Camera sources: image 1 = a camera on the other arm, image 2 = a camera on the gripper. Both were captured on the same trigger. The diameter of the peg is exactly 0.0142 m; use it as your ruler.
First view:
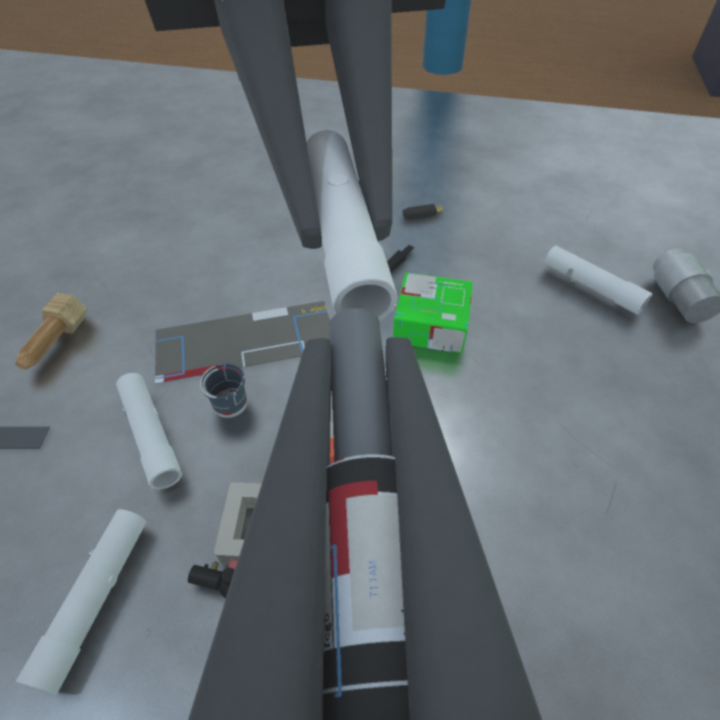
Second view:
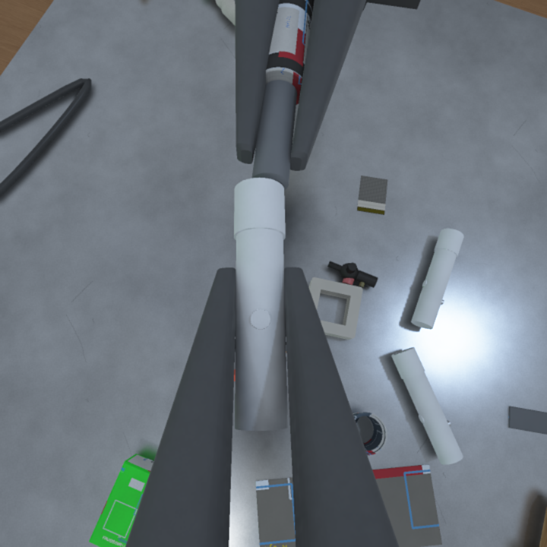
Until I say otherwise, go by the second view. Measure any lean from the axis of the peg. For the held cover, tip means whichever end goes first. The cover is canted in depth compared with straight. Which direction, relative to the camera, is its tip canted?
Toward the camera
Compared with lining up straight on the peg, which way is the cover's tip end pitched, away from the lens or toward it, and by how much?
Toward the lens, 2°
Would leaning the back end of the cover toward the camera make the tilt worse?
No
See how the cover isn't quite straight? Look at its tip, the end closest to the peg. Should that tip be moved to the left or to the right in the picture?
Right
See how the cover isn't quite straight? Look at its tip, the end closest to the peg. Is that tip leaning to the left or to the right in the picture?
Left
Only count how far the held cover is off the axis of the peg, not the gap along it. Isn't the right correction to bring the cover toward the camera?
No
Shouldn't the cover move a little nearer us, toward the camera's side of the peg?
No
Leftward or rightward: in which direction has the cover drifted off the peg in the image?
Leftward
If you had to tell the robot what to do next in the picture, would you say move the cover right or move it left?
I'd say move it right.
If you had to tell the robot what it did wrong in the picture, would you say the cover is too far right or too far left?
I'd say it's too far left.
